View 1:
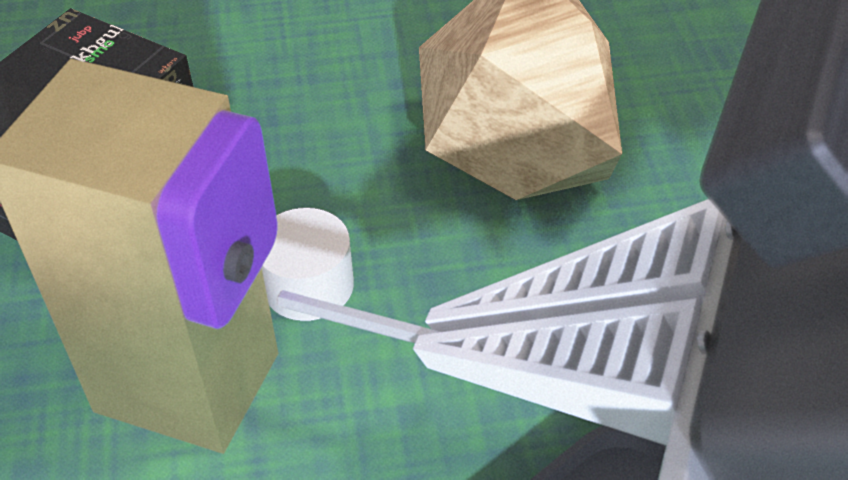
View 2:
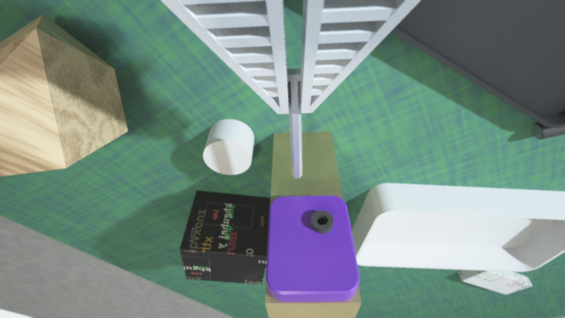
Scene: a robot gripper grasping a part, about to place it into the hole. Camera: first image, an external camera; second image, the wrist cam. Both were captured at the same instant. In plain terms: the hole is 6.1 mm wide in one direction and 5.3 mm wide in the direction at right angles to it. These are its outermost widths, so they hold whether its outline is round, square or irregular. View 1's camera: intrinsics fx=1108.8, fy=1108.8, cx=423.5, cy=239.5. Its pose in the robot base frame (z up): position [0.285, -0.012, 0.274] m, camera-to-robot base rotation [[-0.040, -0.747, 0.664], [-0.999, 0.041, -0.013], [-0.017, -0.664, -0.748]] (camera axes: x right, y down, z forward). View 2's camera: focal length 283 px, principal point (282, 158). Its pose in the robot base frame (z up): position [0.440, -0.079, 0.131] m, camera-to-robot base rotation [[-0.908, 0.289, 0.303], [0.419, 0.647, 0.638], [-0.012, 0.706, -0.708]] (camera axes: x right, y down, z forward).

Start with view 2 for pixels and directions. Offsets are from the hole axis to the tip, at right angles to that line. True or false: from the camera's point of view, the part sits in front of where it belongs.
False

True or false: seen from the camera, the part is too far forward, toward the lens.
False

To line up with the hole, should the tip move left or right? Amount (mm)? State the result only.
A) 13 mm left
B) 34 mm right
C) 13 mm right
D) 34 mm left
C

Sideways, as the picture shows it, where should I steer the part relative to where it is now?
Further right
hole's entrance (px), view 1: (244, 263)
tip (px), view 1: (280, 298)
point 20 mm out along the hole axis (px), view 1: (316, 283)
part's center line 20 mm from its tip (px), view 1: (346, 315)
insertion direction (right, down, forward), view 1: [-0.94, -0.24, 0.24]
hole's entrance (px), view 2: (322, 219)
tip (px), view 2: (297, 175)
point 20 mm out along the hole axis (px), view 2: (324, 192)
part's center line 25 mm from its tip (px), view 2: (296, 139)
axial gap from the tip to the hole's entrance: 2 mm
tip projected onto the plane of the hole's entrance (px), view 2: (297, 177)
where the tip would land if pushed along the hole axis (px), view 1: (274, 296)

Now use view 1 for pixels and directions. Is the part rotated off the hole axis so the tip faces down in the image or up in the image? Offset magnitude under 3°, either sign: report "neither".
neither
